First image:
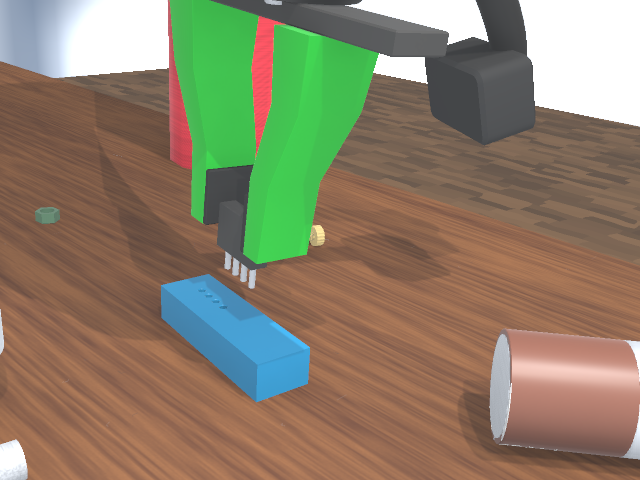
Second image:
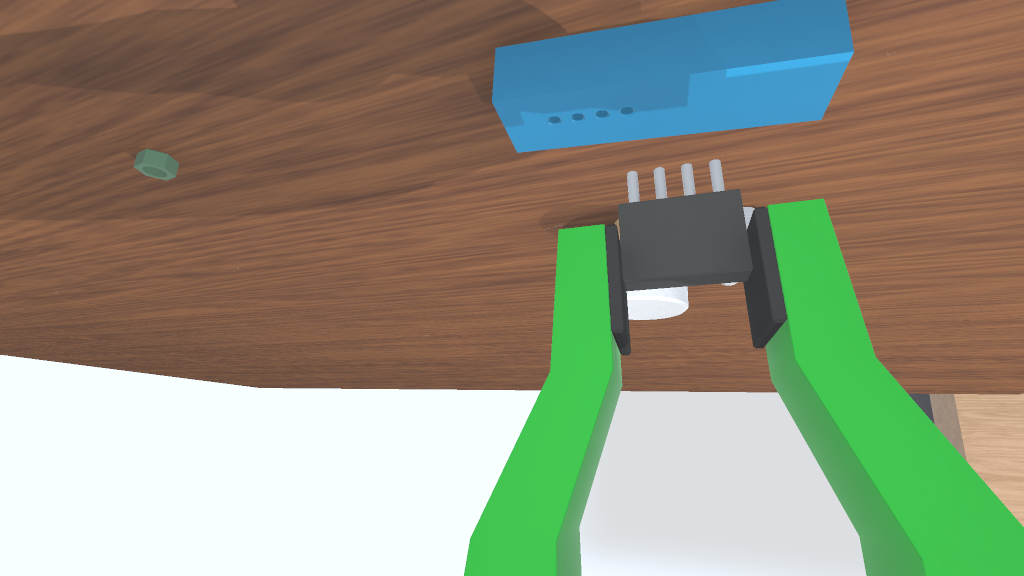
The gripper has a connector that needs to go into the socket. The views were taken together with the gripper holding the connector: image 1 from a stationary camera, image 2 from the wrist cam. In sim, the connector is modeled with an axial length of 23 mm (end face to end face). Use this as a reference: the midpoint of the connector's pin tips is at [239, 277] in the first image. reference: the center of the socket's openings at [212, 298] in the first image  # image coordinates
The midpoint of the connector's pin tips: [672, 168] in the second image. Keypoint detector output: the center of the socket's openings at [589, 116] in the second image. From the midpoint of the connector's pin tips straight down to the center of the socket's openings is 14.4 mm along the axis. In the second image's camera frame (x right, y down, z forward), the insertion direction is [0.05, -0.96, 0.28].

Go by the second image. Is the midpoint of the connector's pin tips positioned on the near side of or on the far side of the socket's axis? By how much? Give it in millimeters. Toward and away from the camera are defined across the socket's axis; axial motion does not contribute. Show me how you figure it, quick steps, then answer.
The second image: leading end at [672, 168], socket at [589, 116]
The first image: leading end at [239, 277], socket at [212, 298]
Let g be the gap along the axis, d the offset away from the second image's camera, and s the offset to the right in the second image
s ≈ 16.1 mm
In the second image it looks 10.0 mm out along the axis: 0.82 g + 0.57 d - 0.05 s = 10.0
In the first image it looks 8.7 mm across the axis (right is positive): -0.89 d + 0.45 s = 8.7
Solving: g = 14.3 mm, d = -1.6 mm
=> 1.6 mm to the near side
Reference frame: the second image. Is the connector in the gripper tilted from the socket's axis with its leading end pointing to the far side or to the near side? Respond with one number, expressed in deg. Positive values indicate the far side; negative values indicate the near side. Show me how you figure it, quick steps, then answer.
If it were straight, the connector would be seen about 61° from end-on
It's seen about 59° from end-on
Its tail end leans 61 - 59 = 2° to the near side, so its leading end points to the far side
=> 2
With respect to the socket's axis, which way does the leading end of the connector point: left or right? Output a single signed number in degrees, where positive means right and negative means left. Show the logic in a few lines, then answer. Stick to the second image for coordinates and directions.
Leading end at [672, 168]
20 mm back along its center line: [683, 264]
If it were straight, that would be at [676, 266]
The difference has a component of 6.5 px right
At about 5.8 px/mm, that's 6.5 / 5.8 = 1.1 mm
Its tail end leans asin(1.1 / 20) = 3° that way, so its leading end points left
=> -3
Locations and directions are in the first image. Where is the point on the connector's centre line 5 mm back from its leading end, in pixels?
[240, 263]
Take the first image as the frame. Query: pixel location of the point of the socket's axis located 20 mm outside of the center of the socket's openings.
[212, 246]
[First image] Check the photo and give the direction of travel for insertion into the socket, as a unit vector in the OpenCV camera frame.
[-0.06, 0.93, 0.37]
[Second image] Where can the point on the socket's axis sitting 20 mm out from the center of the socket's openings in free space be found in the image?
[589, 202]
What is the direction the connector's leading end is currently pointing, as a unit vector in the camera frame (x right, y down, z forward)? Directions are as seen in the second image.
[0.00, -0.94, 0.33]
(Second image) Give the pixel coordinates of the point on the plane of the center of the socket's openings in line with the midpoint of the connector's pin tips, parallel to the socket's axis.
[669, 104]
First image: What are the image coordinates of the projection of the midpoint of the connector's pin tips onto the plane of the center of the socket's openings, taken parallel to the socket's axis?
[238, 316]
